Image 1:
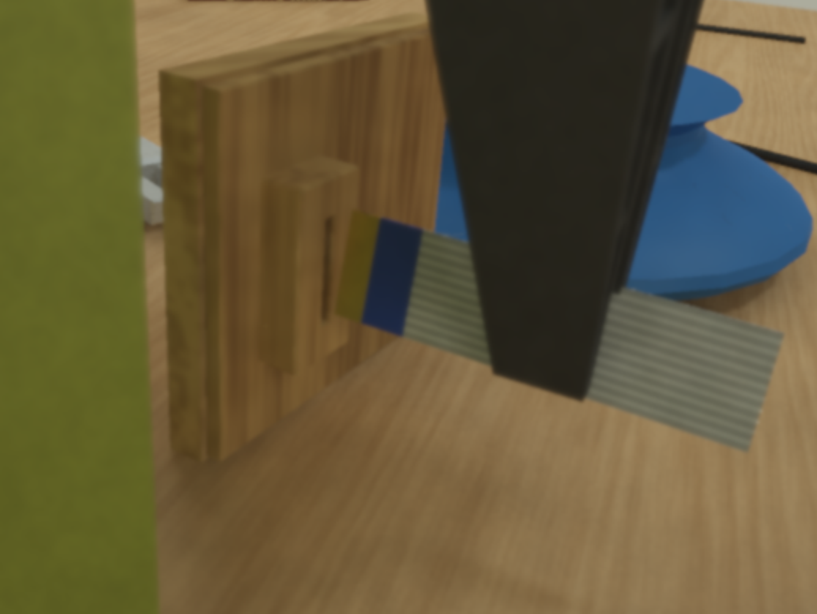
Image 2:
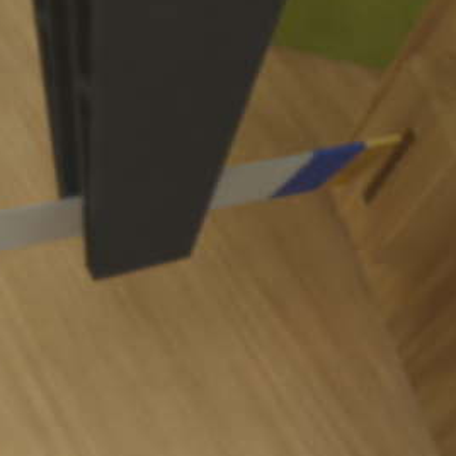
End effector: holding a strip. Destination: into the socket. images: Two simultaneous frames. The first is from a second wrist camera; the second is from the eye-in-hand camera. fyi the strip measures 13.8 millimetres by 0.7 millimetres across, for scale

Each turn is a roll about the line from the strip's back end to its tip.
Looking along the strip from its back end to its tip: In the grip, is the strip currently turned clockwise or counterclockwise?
Clockwise

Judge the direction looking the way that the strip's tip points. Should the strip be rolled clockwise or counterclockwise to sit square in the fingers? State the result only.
Counterclockwise

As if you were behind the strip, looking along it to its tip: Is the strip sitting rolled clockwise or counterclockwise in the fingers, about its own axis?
Clockwise

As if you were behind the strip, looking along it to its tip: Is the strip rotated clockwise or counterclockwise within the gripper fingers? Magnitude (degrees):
Clockwise, 29°
